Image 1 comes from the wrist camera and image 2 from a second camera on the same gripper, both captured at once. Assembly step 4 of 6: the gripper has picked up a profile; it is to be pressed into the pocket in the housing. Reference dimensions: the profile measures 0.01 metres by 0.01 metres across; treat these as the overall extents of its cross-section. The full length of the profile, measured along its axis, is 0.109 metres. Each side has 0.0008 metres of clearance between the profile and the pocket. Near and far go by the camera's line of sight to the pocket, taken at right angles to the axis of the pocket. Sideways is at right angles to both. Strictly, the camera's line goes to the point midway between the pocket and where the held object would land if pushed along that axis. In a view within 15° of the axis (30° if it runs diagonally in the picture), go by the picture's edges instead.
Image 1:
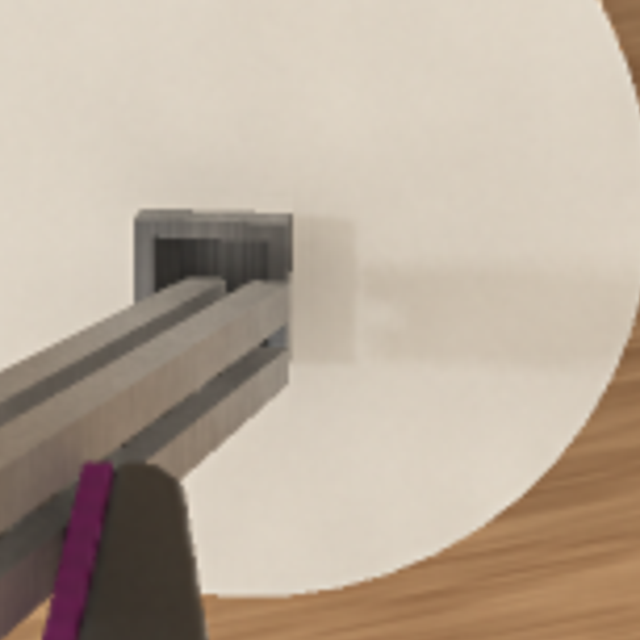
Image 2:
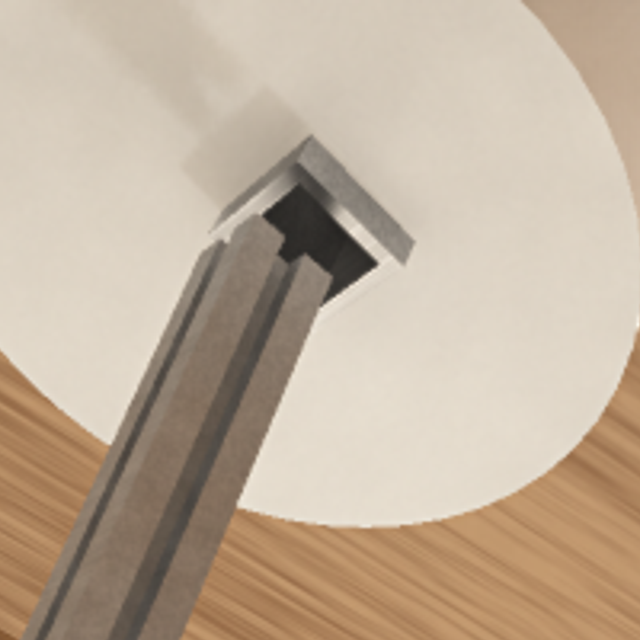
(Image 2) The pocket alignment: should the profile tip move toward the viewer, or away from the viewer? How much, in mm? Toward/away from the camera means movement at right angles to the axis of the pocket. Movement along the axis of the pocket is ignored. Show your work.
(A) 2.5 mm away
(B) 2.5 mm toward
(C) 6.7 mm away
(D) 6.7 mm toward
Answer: Image 2: tip at (266, 264), pocket at (304, 251)
Image 1: tip at (238, 331), pocket at (210, 295)
Let g be the gap along the axis, d the offset away from image 2's camera, and s the offset to the right in image 2
s ≈ -2.9 mm
In image 2 it looks 2.9 mm out along the axis: 0.66 g + 0.75 d + 0.01 s = 2.9
In image 1 it looks 2.0 mm out along the axis: 0.29 g - 0.7 d + 0.65 s = 2.0
Solving: g = 7.3 mm, d = -2.5 mm
Answer: A

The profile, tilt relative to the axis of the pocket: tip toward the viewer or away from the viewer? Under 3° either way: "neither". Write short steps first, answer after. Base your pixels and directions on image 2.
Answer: If it were straight, the profile would be seen about 42° from end-on
It's seen about 52° from end-on
Its rear end leans 52 - 42 = 10° away from the viewer, so its tip points toward the viewer
Answer: Toward

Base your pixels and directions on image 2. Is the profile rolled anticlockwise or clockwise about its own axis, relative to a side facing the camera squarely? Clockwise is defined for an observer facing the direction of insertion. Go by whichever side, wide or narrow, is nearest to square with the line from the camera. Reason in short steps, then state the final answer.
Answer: Across its tip, its midline runs from (227, 232) to (303, 295)
Square to the camera, that would run from (220, 242) to (311, 287)
So it's rolled about 21° clockwise
Answer: Clockwise
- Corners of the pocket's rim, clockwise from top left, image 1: (151, 237), (269, 241), (268, 353), (152, 349)
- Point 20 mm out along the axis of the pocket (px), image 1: (183, 354)
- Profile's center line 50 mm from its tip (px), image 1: (98, 425)
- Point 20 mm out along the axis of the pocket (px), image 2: (241, 377)
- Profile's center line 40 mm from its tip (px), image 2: (121, 592)
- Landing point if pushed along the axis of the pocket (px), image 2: (288, 220)
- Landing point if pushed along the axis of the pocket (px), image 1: (246, 311)
